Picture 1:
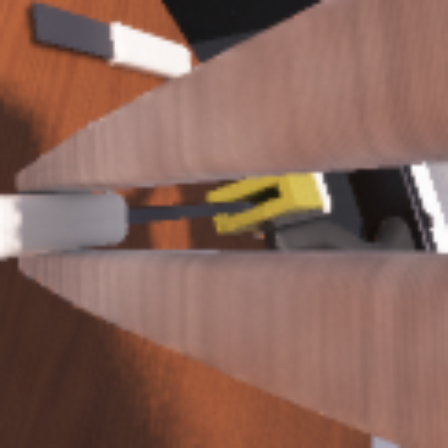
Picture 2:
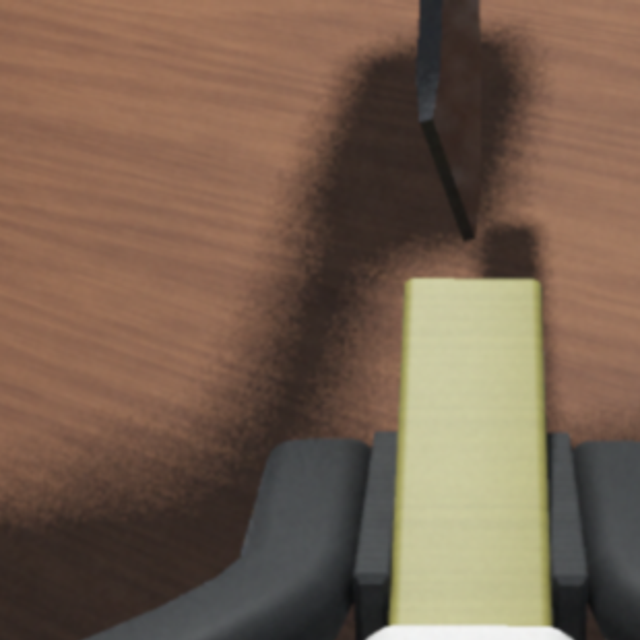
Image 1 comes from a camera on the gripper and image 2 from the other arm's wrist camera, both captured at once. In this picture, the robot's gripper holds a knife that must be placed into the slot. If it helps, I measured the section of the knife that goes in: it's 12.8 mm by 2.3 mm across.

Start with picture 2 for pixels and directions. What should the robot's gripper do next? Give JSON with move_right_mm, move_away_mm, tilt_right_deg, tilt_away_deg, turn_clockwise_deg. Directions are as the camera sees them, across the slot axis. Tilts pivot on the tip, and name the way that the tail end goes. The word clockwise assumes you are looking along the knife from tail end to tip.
{"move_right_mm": 2.2, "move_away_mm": 0.8, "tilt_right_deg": 0, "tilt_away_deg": -7, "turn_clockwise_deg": -17}
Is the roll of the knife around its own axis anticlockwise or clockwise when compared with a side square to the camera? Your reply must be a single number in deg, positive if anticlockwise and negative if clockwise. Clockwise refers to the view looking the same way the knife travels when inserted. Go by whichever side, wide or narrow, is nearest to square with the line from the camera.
-18
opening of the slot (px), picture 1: [250, 200]
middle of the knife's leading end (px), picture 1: [227, 207]
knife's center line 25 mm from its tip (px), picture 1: [170, 212]
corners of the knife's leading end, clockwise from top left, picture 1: [200, 205], [255, 203], [255, 208], [200, 210]
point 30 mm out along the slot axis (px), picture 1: [207, 197]
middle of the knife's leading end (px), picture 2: [448, 182]
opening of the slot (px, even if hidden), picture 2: [472, 374]
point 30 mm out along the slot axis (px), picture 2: [474, 129]
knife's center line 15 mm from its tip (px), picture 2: [450, 92]
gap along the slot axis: 2.2 cm
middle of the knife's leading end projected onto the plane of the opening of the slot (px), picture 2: [444, 366]
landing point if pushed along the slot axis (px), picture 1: [256, 207]
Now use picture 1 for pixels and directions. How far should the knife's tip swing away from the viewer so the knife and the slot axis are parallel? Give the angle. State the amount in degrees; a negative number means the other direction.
6
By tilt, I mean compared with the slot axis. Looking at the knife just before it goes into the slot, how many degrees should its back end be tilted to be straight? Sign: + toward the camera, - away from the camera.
+6°
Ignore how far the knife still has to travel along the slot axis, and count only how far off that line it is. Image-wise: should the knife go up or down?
Up
